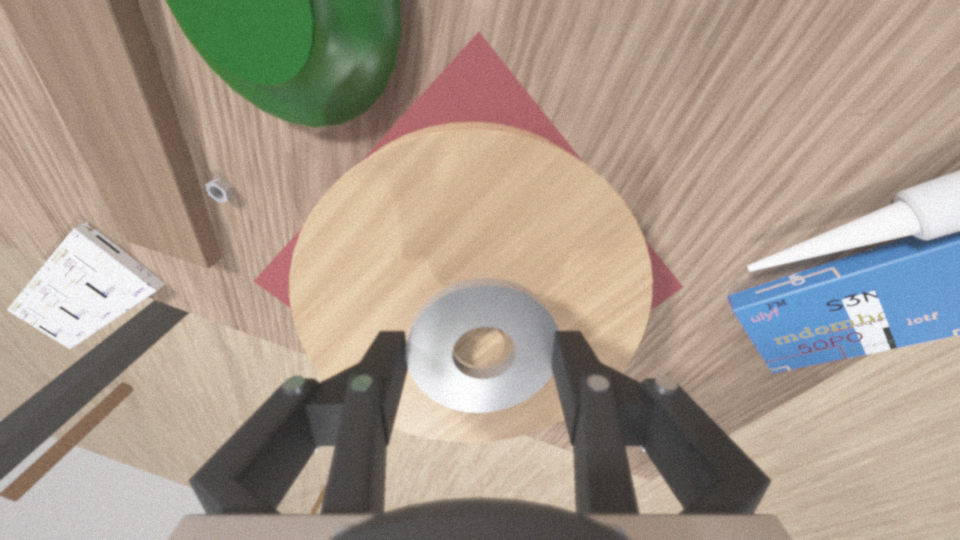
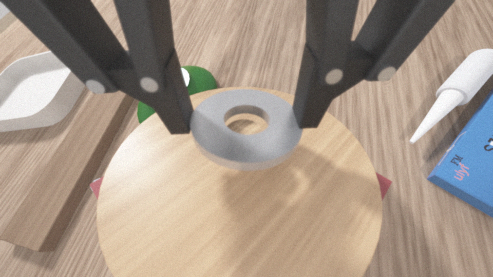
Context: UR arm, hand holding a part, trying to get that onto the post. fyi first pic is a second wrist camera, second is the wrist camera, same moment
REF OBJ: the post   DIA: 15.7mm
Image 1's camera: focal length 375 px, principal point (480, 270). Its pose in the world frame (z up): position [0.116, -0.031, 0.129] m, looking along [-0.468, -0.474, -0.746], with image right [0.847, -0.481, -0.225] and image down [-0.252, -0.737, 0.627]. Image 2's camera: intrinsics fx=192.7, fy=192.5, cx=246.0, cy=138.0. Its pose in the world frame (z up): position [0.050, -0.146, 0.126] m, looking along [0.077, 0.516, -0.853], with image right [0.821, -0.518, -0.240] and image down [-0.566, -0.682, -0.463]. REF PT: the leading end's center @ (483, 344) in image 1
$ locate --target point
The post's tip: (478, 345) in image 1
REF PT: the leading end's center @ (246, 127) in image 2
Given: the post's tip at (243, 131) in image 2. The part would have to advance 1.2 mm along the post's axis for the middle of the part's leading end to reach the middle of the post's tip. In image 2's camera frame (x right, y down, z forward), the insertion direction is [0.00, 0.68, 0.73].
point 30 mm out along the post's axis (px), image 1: (481, 425)
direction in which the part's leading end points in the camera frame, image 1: [-0.07, -0.42, 0.91]
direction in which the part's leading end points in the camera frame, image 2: [-0.04, 0.70, 0.71]
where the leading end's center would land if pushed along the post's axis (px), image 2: (246, 129)
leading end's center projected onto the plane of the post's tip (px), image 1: (482, 341)
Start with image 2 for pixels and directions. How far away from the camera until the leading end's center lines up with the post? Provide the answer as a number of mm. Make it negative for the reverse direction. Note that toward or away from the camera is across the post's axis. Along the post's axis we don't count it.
-1.2
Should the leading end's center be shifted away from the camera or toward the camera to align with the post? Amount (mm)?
toward, 1.2 mm
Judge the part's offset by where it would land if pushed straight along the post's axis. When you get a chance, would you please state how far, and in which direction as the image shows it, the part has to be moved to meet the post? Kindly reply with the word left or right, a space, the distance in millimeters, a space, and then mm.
left 1.3 mm
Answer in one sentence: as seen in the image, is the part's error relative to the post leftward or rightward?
Its error is rightward.
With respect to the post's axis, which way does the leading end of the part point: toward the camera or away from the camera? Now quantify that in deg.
toward, 1°
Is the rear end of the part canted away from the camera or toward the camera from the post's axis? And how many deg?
away, 1°
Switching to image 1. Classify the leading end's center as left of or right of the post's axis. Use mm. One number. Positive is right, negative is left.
1.4
